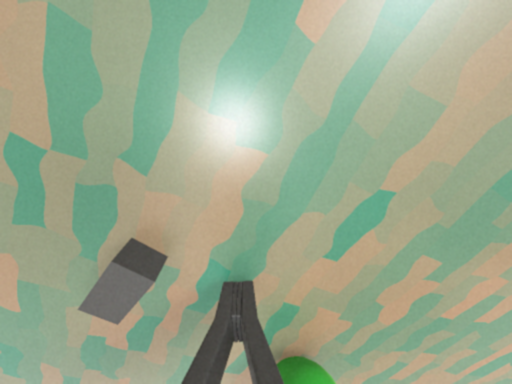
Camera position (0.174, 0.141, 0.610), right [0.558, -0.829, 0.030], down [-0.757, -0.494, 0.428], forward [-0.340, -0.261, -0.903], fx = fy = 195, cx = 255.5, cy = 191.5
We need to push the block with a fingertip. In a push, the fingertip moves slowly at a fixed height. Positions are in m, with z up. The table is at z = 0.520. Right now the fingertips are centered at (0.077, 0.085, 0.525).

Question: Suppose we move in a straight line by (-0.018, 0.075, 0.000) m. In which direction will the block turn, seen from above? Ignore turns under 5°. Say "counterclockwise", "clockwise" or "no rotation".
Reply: counterclockwise

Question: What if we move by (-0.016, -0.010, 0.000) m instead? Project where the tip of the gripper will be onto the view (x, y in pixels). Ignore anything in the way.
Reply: (238, 313)

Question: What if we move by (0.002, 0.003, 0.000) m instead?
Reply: (236, 290)
